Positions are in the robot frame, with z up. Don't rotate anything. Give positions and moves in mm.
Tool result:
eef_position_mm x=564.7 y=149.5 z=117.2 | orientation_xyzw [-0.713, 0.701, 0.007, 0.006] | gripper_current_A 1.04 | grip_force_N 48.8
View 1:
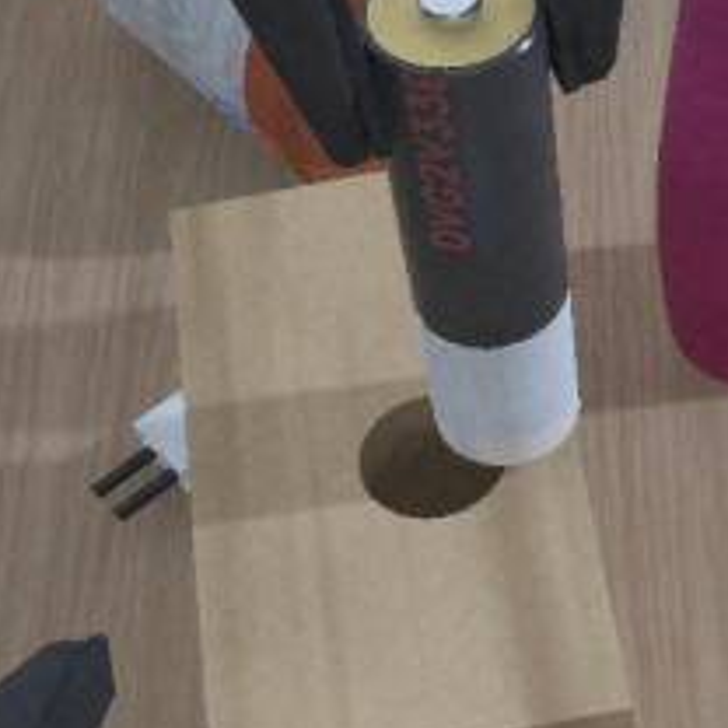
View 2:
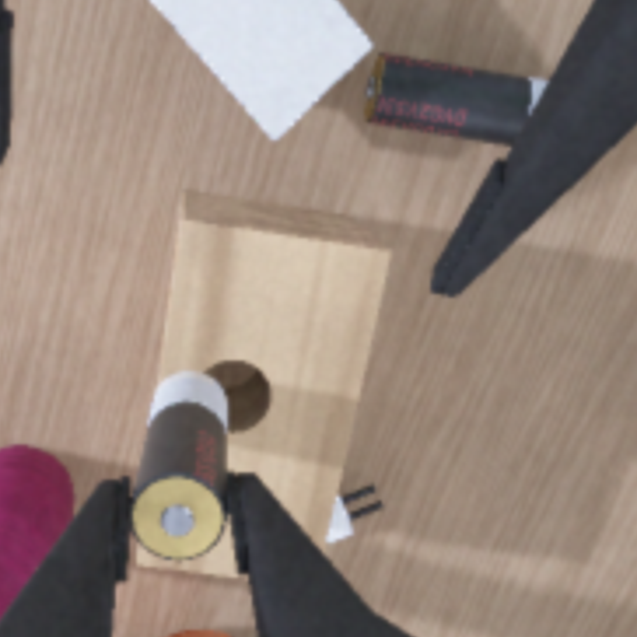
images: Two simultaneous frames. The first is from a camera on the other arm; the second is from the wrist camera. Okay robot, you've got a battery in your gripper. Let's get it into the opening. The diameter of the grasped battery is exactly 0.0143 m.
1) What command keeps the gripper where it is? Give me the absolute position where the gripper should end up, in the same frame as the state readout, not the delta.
x=564.7 y=149.5 z=117.2
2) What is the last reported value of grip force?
48.8 N
